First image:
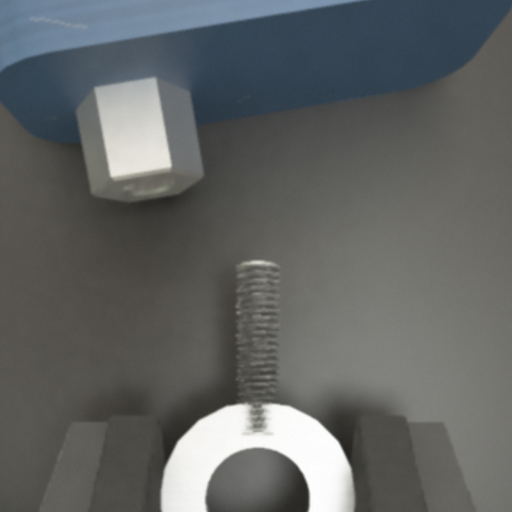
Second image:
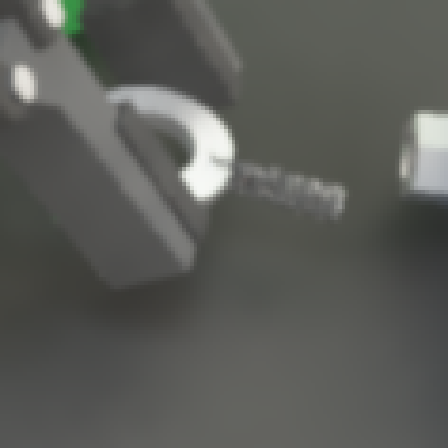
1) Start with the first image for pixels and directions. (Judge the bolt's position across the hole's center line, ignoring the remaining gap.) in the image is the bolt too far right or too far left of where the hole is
too far right
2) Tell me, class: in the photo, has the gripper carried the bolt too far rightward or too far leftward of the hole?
It has carried it too far rightward.
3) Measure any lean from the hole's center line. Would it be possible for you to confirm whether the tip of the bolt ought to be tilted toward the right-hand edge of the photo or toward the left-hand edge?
It ought to be tilted toward the left-hand edge.
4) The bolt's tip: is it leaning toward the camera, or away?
away
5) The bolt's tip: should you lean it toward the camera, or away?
toward
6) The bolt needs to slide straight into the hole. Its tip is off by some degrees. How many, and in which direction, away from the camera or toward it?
6 degrees, away from the camera.
